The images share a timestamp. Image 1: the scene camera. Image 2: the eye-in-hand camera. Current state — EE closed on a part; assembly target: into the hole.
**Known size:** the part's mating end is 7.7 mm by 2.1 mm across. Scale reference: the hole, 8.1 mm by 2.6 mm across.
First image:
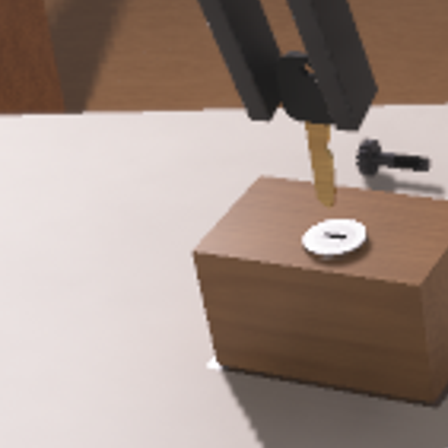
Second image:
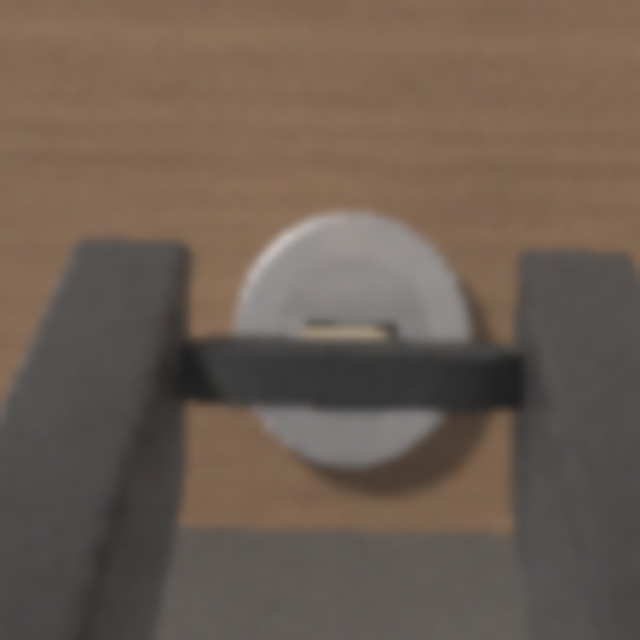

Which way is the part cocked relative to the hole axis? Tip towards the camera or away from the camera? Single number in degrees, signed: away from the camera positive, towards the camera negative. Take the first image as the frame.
0
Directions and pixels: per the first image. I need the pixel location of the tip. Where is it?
x=330, y=205
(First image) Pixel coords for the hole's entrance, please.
x=334, y=236
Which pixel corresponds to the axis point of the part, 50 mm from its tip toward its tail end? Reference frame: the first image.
x=306, y=56
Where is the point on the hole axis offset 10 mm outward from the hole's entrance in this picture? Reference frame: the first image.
x=330, y=208
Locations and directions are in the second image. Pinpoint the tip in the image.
x=351, y=341
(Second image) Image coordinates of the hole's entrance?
x=352, y=337
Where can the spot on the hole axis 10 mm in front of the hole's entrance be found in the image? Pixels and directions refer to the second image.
x=351, y=342
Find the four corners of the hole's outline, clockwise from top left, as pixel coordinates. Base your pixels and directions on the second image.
x=306, y=320, x=398, y=322, x=397, y=353, x=305, y=351
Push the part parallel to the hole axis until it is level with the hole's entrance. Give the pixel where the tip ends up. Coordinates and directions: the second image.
x=352, y=335
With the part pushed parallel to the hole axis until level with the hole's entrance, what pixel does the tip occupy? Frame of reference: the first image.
x=335, y=235
